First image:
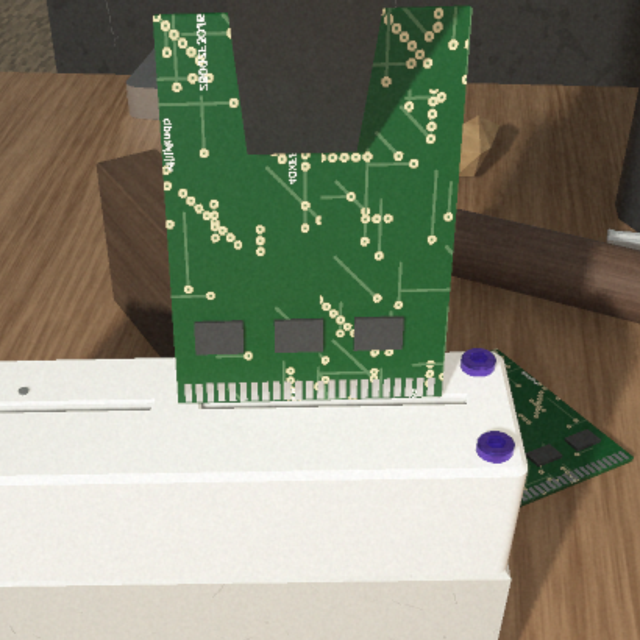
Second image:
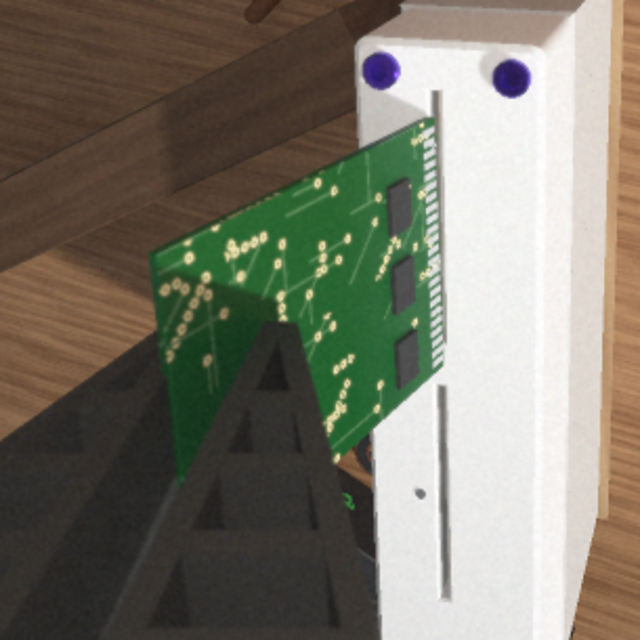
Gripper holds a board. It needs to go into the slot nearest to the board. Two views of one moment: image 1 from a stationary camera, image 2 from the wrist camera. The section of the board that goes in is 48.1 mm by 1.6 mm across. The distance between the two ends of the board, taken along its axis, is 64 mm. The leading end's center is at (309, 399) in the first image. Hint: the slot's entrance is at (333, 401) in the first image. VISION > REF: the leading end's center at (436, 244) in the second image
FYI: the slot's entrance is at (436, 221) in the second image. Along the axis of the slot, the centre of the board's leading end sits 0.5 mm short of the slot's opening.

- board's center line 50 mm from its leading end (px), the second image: (248, 375)
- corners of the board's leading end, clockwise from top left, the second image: (427, 118), (434, 119), (444, 363), (437, 361)
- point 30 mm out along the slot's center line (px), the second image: (380, 296)
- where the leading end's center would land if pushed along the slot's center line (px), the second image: (436, 243)
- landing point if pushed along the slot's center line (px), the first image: (309, 401)
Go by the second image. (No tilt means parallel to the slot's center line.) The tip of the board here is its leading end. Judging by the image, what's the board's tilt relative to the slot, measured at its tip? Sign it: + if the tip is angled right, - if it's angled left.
15°
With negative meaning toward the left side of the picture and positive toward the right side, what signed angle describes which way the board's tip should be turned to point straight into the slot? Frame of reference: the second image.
-15°
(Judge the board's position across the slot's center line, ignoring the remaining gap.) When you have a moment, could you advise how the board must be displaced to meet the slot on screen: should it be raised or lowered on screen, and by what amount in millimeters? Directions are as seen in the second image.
Raised, 4 mm
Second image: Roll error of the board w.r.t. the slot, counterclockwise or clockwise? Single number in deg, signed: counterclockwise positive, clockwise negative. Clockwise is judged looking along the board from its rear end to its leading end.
1
